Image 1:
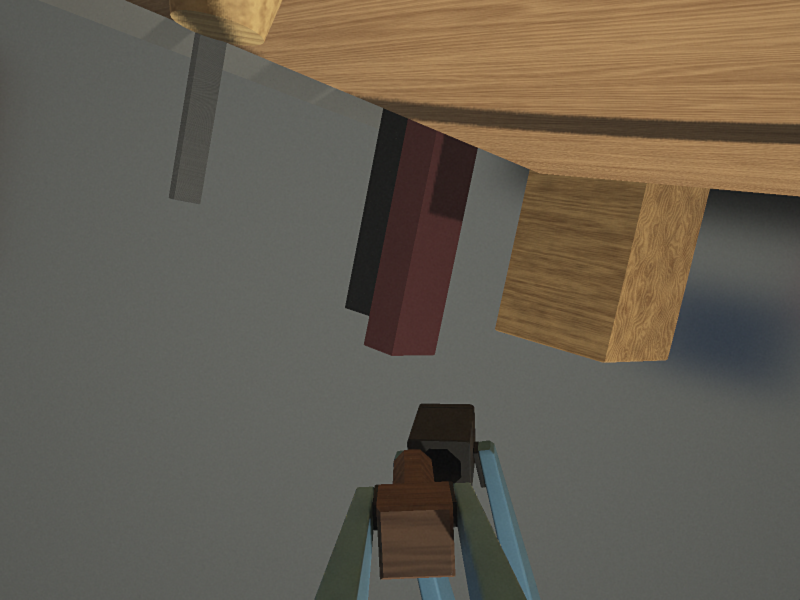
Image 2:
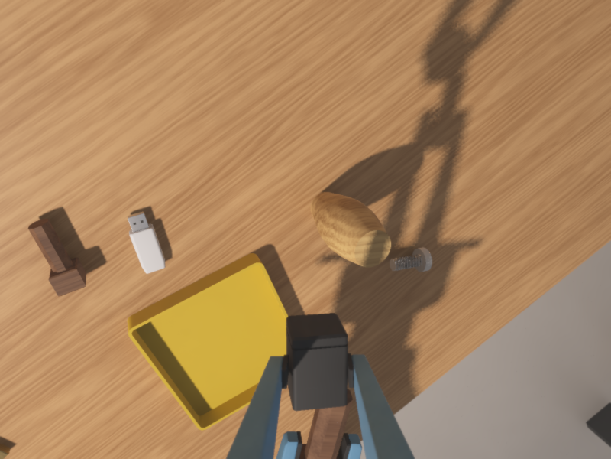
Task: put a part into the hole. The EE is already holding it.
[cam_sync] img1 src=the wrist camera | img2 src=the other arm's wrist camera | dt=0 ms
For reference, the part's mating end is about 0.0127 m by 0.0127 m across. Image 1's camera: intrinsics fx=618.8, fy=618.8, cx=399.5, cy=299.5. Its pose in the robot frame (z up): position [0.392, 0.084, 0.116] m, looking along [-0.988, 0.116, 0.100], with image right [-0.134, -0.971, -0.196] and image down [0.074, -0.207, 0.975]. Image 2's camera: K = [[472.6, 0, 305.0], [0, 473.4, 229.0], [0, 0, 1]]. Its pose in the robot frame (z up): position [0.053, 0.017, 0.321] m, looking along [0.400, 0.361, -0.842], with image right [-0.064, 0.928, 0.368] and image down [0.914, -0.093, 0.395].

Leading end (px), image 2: (336, 394)
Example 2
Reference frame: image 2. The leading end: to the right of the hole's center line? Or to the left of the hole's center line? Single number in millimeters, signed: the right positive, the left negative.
8.3
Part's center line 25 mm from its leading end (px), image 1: (414, 498)
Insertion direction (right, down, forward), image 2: [-0.01, -0.97, -0.23]
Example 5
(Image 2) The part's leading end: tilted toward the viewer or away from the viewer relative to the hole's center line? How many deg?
7° toward
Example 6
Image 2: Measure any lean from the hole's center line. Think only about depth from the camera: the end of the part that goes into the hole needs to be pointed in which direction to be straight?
Away from the camera
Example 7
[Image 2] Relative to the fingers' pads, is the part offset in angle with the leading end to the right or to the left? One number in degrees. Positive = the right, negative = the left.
0
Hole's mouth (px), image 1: (439, 468)
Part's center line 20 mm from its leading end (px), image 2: (326, 431)
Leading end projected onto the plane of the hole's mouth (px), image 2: (336, 390)
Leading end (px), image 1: (412, 467)
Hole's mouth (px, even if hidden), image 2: (315, 393)
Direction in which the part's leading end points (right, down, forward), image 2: [0.19, -0.91, -0.36]
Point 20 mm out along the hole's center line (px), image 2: (315, 437)
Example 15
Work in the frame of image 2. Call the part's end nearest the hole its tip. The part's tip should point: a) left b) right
a
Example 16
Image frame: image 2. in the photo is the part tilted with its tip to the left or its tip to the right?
right
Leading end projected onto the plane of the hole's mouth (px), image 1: (413, 465)
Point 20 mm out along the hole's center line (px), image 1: (432, 502)
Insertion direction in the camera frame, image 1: [0.17, -0.26, 0.95]
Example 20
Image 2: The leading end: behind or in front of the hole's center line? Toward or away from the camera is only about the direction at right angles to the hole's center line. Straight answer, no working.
Behind
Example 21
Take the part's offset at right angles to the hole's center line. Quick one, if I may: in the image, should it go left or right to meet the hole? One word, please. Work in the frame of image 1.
right
